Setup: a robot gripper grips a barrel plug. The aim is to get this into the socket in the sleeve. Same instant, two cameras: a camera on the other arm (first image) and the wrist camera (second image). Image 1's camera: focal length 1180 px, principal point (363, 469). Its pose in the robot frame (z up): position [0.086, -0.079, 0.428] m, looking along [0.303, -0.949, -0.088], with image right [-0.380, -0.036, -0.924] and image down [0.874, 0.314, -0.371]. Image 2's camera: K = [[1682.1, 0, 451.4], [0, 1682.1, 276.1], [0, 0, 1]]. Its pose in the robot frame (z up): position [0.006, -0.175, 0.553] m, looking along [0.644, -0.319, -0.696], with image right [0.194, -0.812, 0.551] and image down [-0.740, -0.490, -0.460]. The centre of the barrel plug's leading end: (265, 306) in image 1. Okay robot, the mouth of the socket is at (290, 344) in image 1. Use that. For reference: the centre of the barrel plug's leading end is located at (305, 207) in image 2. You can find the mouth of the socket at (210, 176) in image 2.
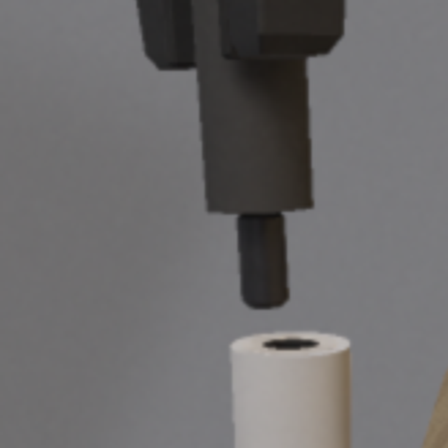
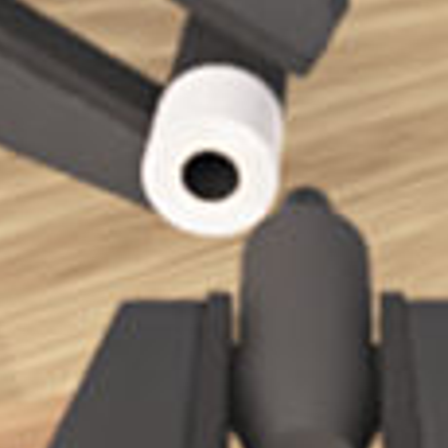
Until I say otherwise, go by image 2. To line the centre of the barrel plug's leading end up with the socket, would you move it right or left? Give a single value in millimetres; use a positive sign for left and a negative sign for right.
10
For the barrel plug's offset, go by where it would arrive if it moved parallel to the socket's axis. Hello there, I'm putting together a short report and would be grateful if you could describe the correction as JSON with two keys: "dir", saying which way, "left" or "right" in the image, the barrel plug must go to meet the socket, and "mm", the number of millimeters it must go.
{"dir": "left", "mm": 10}
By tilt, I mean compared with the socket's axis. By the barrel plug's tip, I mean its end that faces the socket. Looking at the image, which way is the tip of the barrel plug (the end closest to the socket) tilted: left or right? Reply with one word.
left
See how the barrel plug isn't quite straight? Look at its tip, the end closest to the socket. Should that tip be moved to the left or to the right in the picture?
Right
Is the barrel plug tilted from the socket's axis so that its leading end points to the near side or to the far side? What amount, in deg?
Far side, 1°
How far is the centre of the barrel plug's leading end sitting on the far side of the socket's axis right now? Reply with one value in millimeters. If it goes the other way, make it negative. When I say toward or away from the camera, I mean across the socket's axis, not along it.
1
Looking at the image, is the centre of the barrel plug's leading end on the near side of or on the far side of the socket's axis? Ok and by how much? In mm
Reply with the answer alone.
Far side, 1 mm
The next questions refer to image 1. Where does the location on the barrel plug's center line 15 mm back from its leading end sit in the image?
(258, 173)
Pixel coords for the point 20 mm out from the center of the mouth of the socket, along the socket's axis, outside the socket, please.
(285, 154)
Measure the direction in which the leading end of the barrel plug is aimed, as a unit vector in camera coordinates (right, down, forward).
[0.03, 0.96, 0.28]
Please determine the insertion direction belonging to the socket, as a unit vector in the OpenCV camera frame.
[0.01, 0.95, 0.31]
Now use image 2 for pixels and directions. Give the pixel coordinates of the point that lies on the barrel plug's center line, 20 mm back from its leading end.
(305, 312)
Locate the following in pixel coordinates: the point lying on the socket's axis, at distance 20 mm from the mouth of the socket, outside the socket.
(190, 279)
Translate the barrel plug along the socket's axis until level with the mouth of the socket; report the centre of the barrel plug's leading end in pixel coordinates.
(306, 195)
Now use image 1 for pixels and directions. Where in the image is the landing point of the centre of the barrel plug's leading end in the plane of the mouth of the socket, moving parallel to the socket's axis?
(266, 328)
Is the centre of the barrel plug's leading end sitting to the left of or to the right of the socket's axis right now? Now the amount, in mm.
Left, 3 mm
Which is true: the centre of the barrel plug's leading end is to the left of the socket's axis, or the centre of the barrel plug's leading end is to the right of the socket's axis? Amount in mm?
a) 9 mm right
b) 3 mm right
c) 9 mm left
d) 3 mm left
d
